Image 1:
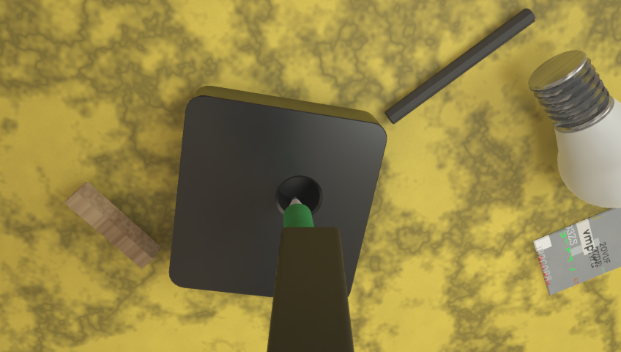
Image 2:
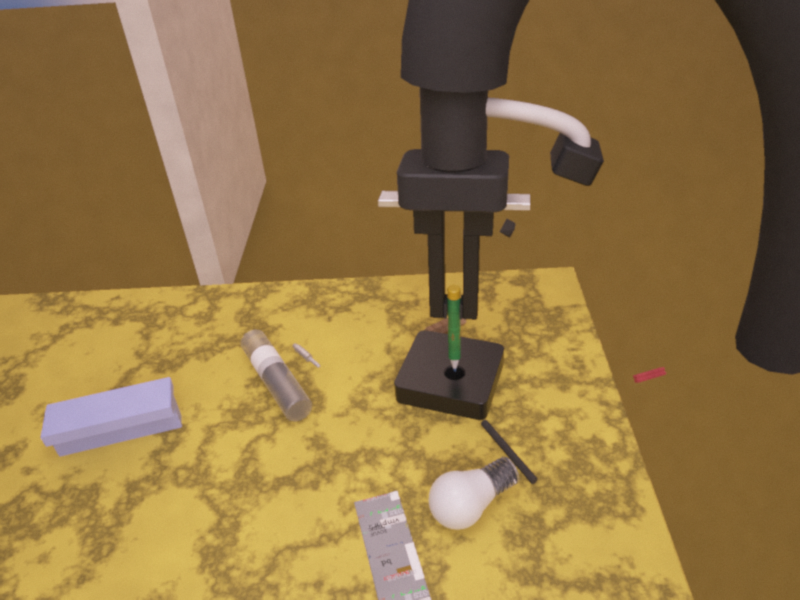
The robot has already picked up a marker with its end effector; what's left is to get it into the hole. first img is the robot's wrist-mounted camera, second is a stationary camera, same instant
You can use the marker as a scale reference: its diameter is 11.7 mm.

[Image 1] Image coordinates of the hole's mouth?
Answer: (299, 197)
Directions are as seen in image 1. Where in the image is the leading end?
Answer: (294, 198)
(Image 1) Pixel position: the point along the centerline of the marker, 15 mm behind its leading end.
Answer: (296, 212)
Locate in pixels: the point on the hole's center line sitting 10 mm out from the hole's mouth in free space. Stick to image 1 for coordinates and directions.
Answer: (300, 206)
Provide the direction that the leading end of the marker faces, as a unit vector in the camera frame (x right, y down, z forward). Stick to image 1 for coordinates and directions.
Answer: [-0.09, -0.35, 0.93]
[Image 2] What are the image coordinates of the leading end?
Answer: (454, 371)
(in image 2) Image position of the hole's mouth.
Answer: (454, 372)
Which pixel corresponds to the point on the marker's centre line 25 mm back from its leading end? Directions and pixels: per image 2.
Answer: (454, 352)
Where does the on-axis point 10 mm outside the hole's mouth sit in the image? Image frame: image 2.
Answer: (454, 365)
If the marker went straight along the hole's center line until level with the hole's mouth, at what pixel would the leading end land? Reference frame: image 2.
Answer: (454, 371)
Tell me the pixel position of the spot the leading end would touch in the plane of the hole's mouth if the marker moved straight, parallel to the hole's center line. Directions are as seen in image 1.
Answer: (294, 198)
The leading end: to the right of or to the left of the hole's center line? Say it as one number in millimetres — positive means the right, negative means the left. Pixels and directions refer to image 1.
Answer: -2.0
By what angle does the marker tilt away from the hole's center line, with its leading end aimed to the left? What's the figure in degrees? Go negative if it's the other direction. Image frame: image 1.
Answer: 0
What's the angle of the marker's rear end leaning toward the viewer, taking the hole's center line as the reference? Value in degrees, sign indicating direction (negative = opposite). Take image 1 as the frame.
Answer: 0
